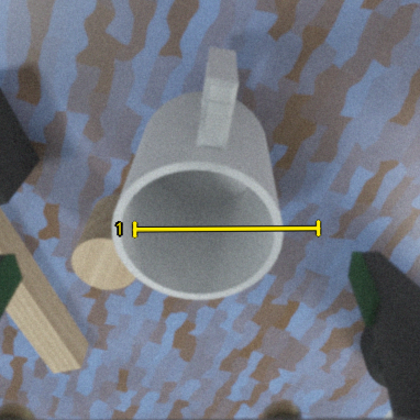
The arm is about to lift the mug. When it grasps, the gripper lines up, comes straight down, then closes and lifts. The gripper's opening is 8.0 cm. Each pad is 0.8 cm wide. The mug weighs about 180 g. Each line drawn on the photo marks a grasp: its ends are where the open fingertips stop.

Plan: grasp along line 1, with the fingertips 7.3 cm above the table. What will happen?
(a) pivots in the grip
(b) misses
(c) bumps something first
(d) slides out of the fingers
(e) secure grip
c
